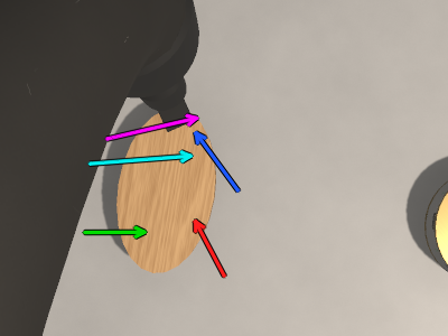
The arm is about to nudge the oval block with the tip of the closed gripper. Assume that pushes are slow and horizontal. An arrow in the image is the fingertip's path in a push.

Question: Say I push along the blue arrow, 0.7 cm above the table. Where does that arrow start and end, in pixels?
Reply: From [237, 190] to [196, 133]

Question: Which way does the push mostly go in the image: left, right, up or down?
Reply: up

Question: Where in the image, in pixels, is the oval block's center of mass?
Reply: [167, 190]

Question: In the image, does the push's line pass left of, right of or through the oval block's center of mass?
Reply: Right of it

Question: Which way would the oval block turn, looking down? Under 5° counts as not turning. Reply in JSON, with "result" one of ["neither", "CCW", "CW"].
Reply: {"result": "CCW"}
